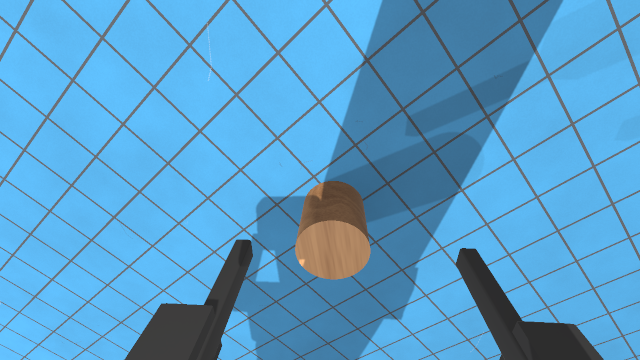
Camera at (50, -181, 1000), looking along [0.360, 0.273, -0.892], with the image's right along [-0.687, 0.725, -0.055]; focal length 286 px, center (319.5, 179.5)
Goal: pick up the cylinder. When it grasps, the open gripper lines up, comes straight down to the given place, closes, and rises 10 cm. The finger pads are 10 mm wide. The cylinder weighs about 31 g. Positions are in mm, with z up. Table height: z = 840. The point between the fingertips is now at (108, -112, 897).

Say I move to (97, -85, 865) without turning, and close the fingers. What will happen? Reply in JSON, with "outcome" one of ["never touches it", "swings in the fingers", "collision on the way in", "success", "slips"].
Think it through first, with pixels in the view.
Open fingertips: (316, 228) and (482, 234)
Their height above the table: 25 mm
Way in: a finger hits the cylinder at (301, 255).
Answer: {"outcome": "collision on the way in"}
